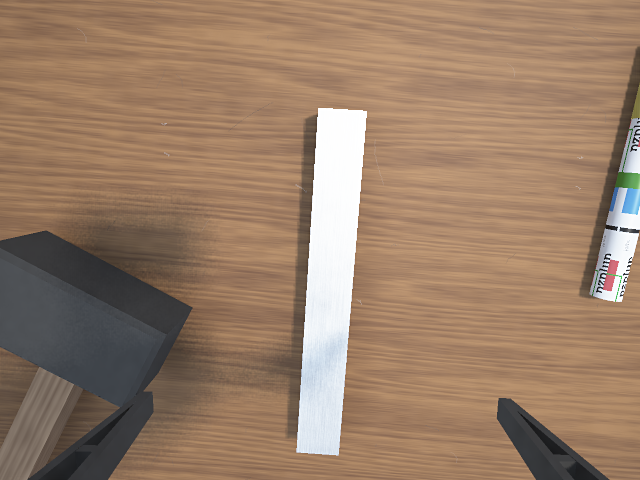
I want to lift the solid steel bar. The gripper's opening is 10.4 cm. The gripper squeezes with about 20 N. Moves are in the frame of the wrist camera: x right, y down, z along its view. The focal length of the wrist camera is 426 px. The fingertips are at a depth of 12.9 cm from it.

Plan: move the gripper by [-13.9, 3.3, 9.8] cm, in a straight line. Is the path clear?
Yes
